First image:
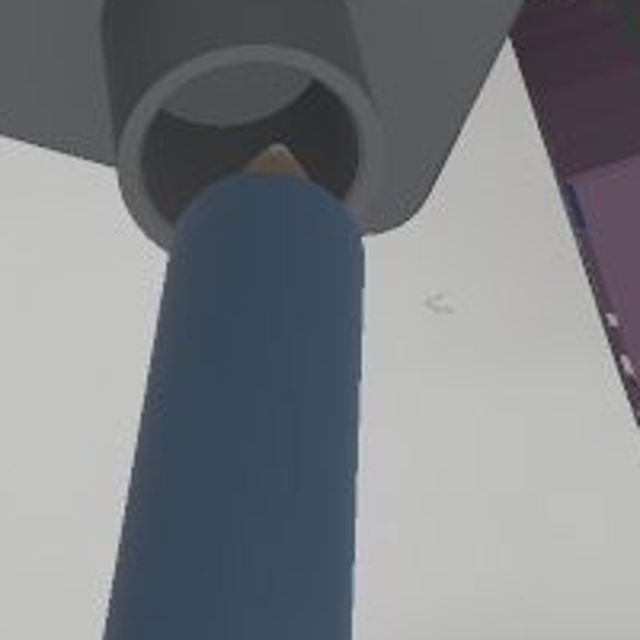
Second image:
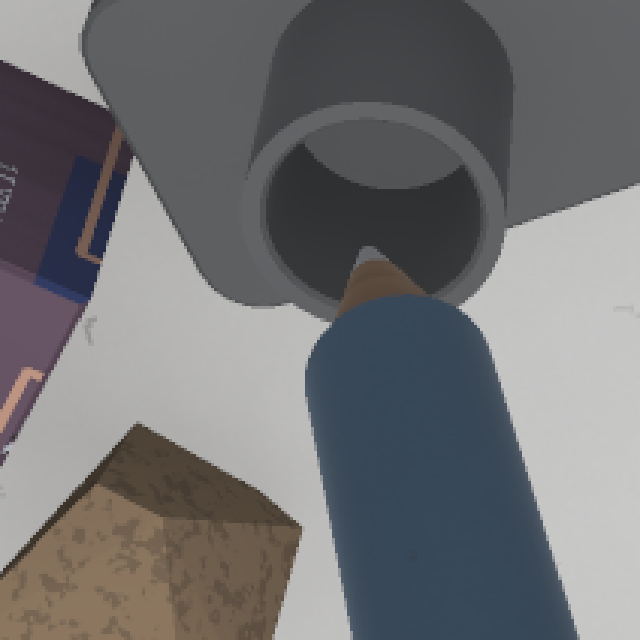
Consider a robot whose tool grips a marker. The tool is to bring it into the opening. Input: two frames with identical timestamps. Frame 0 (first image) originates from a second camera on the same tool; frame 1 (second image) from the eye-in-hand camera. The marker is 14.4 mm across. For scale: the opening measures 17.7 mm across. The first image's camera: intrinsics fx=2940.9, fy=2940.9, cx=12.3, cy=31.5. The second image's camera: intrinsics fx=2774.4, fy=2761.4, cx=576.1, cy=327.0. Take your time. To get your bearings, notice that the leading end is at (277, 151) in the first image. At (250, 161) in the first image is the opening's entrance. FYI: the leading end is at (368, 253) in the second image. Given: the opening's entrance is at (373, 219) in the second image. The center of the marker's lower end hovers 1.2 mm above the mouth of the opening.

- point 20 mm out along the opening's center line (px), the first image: (278, 301)
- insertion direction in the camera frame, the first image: [-0.03, -0.49, 0.87]
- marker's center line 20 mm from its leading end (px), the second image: (400, 382)
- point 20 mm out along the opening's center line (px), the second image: (354, 352)
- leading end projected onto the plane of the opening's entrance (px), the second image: (369, 246)
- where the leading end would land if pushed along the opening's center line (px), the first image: (276, 143)
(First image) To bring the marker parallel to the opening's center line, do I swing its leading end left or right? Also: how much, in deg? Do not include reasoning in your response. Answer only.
7 degrees left
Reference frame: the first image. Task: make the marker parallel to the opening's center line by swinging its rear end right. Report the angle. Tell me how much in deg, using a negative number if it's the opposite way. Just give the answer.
7
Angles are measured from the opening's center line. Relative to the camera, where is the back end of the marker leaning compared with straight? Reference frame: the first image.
Toward the camera
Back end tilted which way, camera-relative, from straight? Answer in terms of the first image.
Toward the camera.
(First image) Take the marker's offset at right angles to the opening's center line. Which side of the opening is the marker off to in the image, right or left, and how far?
Right, 2.3 mm
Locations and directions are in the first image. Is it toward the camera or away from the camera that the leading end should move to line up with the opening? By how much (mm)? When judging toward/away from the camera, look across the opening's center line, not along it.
1.2 mm away
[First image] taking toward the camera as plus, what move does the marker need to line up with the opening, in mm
-1.2 mm
